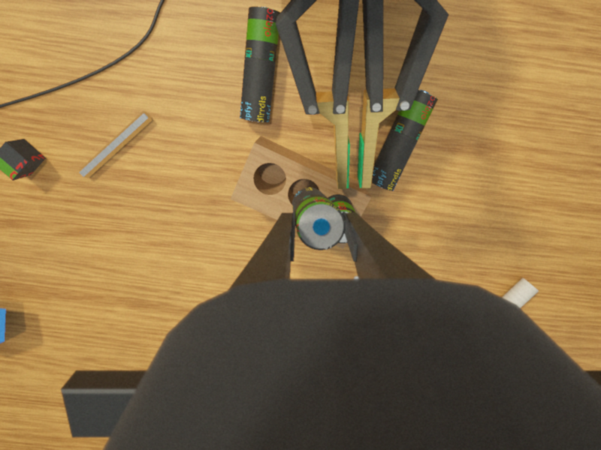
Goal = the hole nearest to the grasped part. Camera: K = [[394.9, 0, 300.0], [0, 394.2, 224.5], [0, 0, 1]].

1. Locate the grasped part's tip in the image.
[309, 205]

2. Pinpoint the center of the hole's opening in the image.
[303, 194]

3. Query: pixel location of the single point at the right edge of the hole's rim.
[320, 194]

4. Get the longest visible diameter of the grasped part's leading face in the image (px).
35

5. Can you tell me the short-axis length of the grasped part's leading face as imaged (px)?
34

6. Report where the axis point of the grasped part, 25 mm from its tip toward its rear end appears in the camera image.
[312, 211]

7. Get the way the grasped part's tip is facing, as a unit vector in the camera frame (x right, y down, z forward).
[-0.05, -0.18, 0.98]

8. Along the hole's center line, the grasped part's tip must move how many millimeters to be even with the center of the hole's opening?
Can't tell exactly when looking along the axis: roughly 15 to 42 mm. A look from the side would help.

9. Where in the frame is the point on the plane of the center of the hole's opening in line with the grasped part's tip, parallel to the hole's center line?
[308, 193]

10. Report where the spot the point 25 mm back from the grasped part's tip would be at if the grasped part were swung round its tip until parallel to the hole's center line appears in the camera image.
[310, 217]

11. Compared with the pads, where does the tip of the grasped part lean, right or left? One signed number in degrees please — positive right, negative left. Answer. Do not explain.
-3

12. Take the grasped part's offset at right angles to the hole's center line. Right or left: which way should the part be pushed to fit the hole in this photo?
It should be pushed to the left.

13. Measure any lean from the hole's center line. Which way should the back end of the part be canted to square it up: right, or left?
It should be canted left.

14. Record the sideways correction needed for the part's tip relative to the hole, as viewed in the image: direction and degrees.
Right, 3°

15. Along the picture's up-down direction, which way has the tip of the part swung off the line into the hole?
Downward

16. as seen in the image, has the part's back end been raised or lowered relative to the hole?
it's been raised.
